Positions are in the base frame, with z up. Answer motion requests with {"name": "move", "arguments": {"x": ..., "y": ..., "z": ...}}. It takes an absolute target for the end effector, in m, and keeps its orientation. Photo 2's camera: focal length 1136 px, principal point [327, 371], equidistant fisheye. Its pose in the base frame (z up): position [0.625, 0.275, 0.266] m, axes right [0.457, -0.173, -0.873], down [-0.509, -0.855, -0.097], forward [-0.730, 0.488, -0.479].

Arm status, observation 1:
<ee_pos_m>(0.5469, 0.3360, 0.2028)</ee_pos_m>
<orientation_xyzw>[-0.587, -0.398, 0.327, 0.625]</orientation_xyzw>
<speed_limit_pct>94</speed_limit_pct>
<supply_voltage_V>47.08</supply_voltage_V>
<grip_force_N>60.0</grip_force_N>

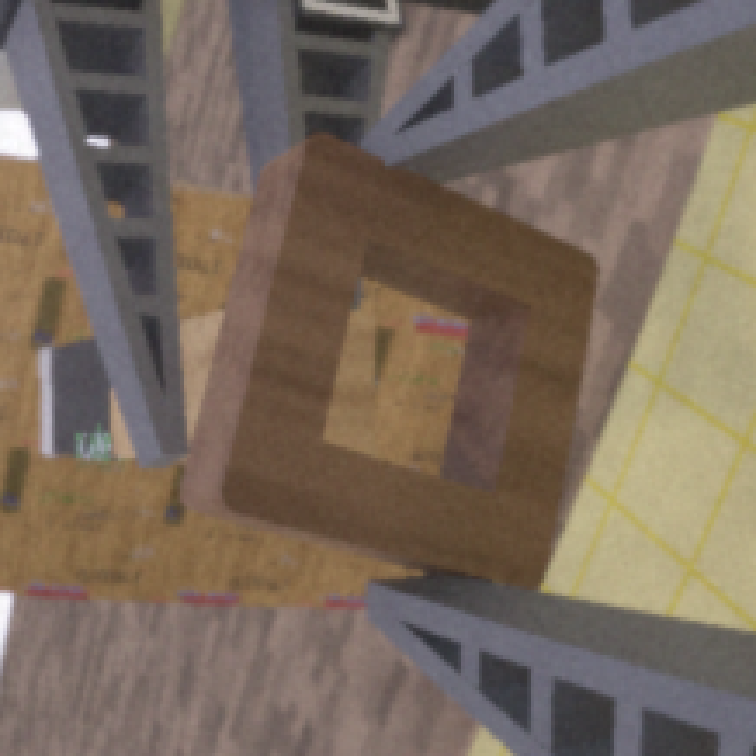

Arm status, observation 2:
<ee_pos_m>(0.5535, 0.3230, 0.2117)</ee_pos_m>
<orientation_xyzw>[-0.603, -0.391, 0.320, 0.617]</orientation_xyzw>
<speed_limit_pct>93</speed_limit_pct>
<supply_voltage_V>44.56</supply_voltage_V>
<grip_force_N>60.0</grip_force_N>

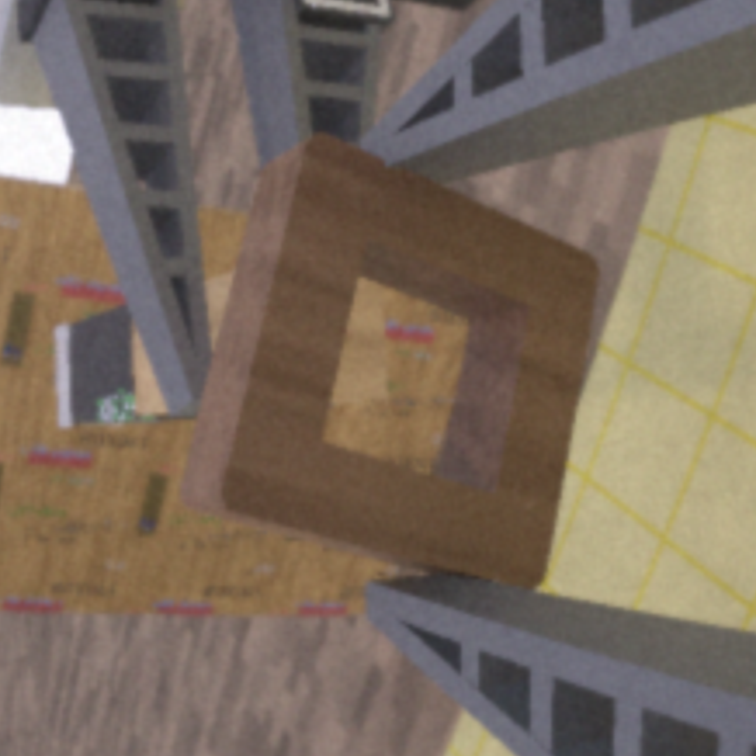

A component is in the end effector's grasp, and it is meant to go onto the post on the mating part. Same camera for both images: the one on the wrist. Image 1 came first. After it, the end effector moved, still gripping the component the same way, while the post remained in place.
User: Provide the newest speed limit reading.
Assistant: 93%
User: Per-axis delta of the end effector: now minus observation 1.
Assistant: (0.0066, -0.0130, 0.0089)
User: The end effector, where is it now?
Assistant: (0.5535, 0.3230, 0.2117)
